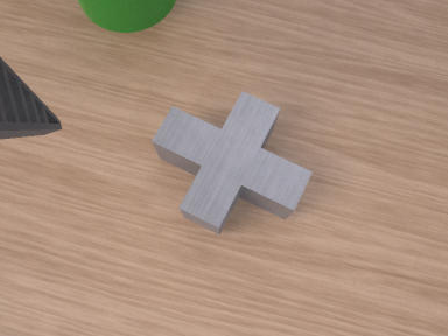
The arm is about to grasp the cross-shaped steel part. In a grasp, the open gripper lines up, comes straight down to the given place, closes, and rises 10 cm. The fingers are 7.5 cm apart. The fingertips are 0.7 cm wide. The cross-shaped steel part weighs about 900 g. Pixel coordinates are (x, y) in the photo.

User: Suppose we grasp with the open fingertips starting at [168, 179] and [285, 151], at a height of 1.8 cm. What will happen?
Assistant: It's held firmly, and lifts cleanly.
